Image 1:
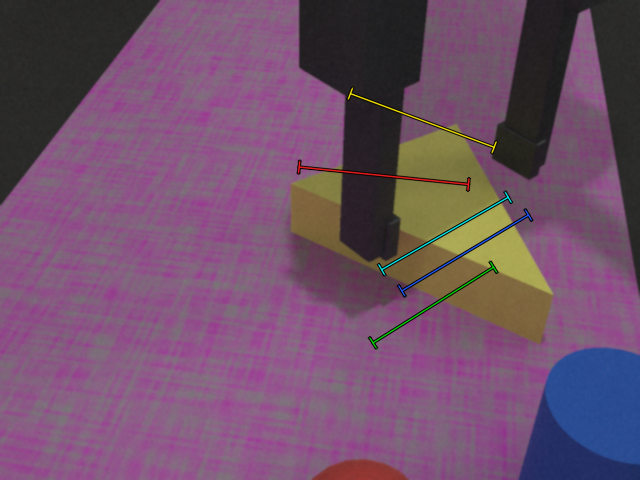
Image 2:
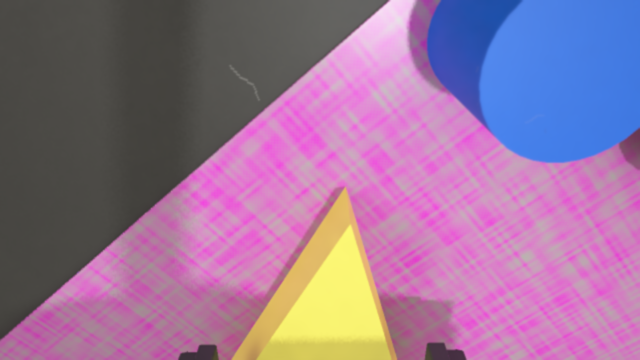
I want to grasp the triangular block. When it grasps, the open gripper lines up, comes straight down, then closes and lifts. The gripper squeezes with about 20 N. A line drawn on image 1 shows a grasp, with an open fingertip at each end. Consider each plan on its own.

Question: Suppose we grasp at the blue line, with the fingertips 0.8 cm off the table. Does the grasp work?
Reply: Yes

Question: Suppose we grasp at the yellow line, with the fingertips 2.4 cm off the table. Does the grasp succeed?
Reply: No

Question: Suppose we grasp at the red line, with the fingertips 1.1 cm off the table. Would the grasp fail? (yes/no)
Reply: yes
